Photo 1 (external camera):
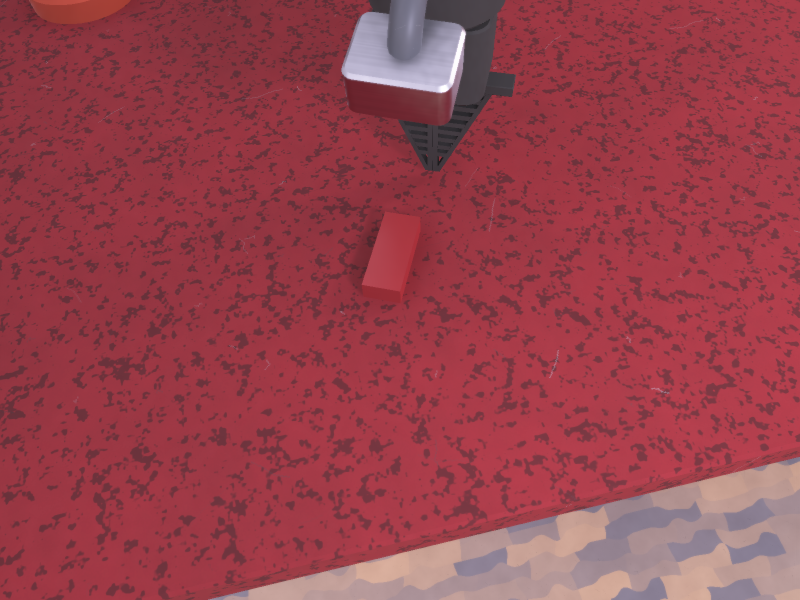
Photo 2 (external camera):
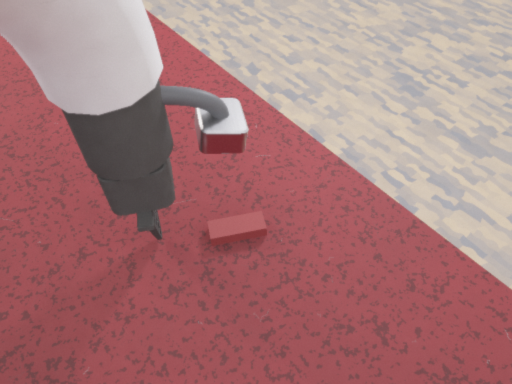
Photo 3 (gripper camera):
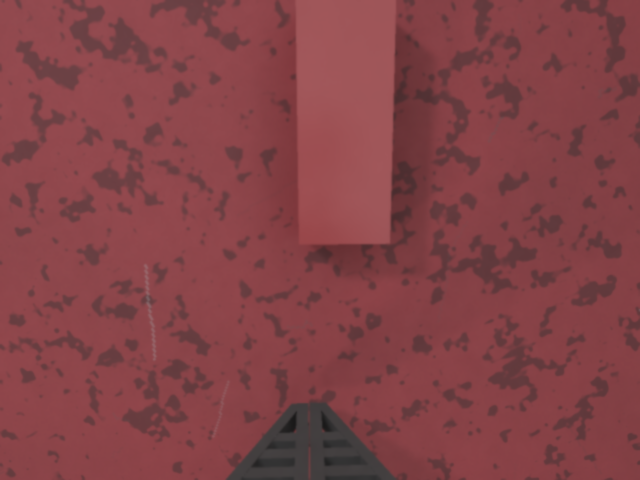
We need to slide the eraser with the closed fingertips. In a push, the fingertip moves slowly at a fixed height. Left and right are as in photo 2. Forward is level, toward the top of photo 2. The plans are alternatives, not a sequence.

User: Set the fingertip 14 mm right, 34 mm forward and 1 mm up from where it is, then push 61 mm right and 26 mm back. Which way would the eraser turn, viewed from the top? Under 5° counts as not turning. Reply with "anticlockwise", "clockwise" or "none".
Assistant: anticlockwise

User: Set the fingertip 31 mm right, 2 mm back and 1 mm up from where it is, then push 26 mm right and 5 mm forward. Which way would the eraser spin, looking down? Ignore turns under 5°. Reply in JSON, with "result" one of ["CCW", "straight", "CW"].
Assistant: {"result": "straight"}

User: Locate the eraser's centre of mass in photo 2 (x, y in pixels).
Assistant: [237, 228]

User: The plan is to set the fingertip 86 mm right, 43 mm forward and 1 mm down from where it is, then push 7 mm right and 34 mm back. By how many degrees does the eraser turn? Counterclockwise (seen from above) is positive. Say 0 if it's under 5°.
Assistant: -33

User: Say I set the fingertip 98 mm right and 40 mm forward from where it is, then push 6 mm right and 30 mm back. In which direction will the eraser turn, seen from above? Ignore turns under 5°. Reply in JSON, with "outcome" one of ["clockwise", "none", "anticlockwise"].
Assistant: {"outcome": "clockwise"}

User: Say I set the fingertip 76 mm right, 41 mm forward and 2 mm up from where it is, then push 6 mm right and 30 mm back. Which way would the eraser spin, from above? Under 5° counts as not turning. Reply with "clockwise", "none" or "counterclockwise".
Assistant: clockwise

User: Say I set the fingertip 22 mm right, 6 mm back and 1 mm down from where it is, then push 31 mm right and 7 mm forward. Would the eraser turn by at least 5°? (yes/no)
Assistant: no

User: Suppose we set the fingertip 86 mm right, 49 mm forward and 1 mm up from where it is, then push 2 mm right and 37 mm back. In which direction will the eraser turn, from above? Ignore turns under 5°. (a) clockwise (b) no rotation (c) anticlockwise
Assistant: a

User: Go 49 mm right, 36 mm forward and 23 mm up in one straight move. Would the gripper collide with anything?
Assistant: No

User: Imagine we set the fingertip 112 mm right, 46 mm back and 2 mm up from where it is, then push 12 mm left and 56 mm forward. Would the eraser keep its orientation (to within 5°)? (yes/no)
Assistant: no

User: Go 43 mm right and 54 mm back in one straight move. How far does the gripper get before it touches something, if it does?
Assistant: All the way

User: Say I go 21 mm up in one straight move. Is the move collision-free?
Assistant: Yes.

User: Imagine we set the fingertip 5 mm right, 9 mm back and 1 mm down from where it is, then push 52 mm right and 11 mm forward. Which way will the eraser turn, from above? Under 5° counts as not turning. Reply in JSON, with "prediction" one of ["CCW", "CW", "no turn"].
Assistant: {"prediction": "no turn"}

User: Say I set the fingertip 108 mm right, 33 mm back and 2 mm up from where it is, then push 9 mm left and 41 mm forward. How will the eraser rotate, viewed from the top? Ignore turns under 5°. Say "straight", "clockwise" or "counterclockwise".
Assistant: counterclockwise
